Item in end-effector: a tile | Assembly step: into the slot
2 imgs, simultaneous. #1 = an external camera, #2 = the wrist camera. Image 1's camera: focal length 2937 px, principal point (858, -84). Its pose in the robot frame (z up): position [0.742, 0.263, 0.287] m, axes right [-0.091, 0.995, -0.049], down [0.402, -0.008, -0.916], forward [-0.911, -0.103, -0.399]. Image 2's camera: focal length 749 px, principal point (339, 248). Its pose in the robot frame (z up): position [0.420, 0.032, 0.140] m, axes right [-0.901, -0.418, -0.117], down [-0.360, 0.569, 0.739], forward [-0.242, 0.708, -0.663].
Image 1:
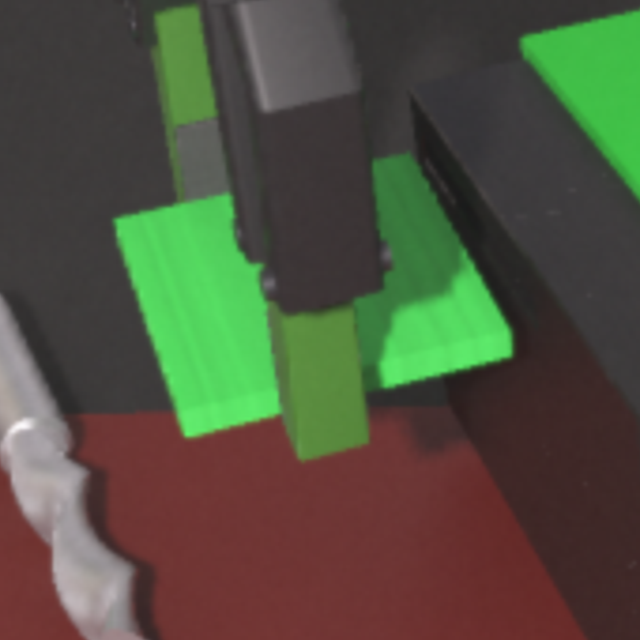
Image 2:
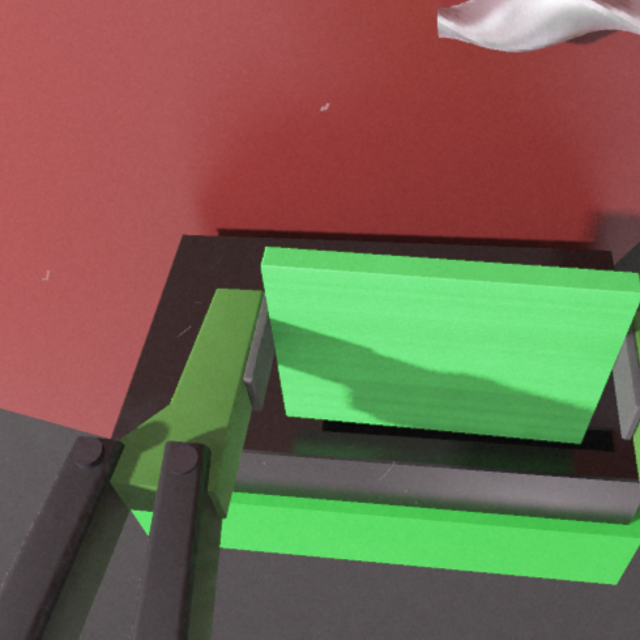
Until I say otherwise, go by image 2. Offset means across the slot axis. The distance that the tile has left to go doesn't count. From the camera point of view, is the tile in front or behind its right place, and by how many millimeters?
In front, 1.5 mm

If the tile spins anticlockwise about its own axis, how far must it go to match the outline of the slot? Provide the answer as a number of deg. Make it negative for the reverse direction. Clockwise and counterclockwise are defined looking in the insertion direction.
0.5

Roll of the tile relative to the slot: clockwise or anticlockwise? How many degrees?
clockwise, 0.5 degrees

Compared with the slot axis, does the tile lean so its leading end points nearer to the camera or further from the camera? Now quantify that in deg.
nearer, 0.4 degrees

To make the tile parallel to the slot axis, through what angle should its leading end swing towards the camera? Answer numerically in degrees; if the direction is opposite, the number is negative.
-0.4

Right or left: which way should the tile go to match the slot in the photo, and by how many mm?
Right, 7.4 mm

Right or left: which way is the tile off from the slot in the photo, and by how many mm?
Left, 7.4 mm

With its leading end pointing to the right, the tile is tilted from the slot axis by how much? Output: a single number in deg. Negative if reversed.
-2.0

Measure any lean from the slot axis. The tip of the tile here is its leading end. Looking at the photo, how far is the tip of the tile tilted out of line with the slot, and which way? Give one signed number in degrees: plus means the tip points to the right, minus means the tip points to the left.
-2.0°
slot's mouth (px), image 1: (476, 226)
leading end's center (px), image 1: (458, 248)
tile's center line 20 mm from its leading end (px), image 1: (332, 278)
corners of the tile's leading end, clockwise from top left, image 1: (410, 152), (509, 329), (512, 355), (413, 176)
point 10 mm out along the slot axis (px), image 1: (415, 241)
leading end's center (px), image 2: (430, 420)
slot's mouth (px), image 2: (465, 429)
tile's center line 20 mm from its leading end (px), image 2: (436, 366)
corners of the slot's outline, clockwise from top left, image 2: (326, 410), (612, 429), (614, 450), (323, 429)
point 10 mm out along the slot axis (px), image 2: (468, 405)
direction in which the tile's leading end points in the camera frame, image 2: [0.04, 0.67, 0.74]
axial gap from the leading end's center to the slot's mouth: 5.0 mm
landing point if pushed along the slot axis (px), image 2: (430, 432)
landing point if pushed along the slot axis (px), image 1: (489, 240)

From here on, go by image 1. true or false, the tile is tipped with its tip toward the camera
true

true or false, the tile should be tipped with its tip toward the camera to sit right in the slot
false

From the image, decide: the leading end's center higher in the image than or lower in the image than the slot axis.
lower

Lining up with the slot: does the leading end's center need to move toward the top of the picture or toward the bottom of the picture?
up

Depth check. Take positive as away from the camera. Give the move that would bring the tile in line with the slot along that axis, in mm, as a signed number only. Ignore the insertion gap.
+7.0
